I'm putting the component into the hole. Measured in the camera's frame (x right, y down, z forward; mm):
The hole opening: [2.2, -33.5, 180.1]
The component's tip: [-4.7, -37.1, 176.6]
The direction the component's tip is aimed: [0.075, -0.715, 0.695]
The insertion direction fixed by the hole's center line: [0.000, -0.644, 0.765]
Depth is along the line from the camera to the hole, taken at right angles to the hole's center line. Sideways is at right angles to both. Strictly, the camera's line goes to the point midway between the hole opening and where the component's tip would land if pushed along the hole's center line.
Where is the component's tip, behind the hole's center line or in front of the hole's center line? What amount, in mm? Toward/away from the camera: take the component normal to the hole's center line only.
5 mm in front
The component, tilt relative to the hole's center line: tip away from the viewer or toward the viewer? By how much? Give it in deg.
6° toward
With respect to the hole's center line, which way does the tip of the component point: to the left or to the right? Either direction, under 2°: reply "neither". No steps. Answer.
right
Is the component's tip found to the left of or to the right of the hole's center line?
left
